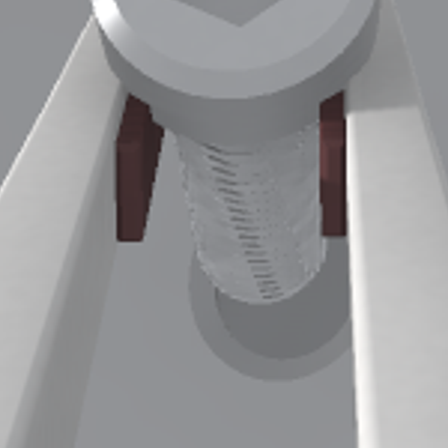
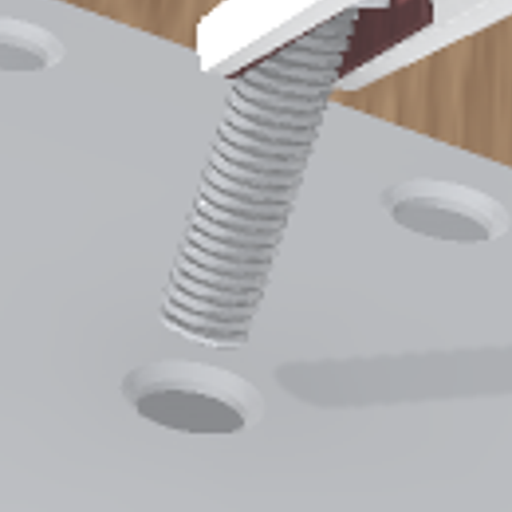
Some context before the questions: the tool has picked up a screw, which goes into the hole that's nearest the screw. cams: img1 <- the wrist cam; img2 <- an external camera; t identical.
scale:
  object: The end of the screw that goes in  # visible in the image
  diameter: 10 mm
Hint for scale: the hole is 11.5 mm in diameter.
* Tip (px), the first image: [261, 236]
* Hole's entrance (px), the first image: [283, 273]
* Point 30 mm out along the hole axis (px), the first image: [184, 152]
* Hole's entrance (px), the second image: [193, 396]
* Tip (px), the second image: [201, 328]
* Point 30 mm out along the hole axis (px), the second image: [242, 132]
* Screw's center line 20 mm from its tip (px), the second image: [262, 147]
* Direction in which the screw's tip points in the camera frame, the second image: [-0.26, 0.86, 0.43]
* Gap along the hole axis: 7.5 mm
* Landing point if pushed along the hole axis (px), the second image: [189, 393]
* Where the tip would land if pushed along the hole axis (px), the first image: [282, 262]
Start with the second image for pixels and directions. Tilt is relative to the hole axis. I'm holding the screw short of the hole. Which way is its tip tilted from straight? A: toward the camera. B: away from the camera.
A
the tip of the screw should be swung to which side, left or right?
right
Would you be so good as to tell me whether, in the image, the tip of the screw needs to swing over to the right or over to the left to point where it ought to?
It needs to swing 7° over to the right.
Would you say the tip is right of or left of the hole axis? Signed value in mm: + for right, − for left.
-0.4
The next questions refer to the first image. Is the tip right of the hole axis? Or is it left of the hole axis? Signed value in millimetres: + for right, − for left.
0.0
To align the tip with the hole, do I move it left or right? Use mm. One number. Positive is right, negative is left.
0.0
